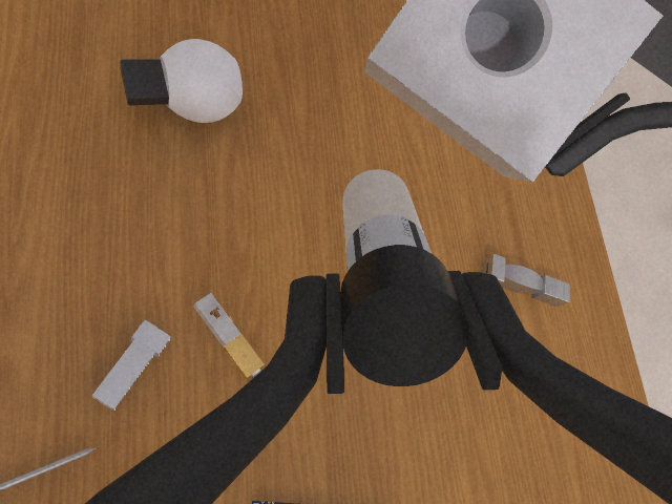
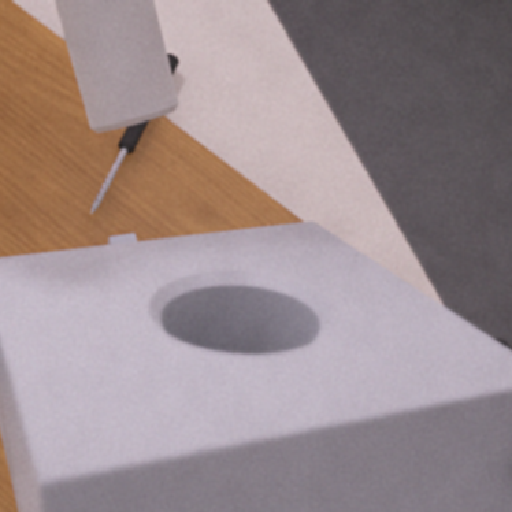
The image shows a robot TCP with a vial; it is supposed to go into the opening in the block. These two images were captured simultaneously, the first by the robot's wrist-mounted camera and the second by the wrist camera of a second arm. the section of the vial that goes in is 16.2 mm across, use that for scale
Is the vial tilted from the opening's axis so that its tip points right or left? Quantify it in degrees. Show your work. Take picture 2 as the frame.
Tip at [136, 121]
10 mm back along its center line: [120, 63]
If it were straight, that would be at [135, 61]
The difference has a component of 15.3 px left
At about 5.79 px/mm, that's 15.3 / 5.79 = 2.6 mm
Its rear end leans asin(2.6 / 10) = 15° that way, so its tip points right
Answer: 15° right

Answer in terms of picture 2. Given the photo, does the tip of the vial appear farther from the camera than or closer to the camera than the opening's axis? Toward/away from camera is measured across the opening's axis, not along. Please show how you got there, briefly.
Picture 2: tip at [136, 121], opening at [240, 307]
Picture 1: tip at [375, 199], opening at [506, 29]
Let g be the gap along the axis, d the offset away from picture 2's camera, and s the offset to the right in picture 2
s ≈ -15.7 mm
In picture 2 it looks 31.9 mm out along the axis: 0.89 g + 0.44 d + 0.04 s = 31.9
In picture 1 it looks -44.1 mm out along the axis: 0.32 g - 0.95 d + 0.03 s = -44.1
Solving: g = 11.9 mm, d = 49.9 mm
Answer: farther

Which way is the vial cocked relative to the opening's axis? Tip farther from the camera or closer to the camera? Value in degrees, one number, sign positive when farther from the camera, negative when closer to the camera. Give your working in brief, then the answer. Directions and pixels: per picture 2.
If it were straight, the vial would be seen about 78° from end-on
It's seen about 87° from end-on
Its rear end leans 87 - 78 = 9° farther from the camera, so its tip points closer to the camera
Answer: -9
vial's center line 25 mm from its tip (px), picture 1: [385, 247]
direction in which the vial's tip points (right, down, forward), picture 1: [-0.02, -0.47, 0.88]
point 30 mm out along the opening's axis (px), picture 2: [257, 48]
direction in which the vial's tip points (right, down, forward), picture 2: [0.26, 0.91, 0.33]
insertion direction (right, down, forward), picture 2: [0.01, 0.88, 0.48]
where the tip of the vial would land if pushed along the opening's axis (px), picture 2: [136, 185]
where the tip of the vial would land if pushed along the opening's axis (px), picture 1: [373, 195]

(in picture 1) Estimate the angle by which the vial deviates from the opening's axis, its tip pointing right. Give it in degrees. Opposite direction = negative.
-2

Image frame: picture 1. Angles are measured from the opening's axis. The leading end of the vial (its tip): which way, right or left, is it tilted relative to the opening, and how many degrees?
Left, 2°

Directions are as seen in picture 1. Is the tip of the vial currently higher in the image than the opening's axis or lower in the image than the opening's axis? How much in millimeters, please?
41.1 mm lower

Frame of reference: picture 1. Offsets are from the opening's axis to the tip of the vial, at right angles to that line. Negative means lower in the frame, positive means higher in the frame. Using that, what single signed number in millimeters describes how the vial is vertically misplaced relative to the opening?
-41.1 mm
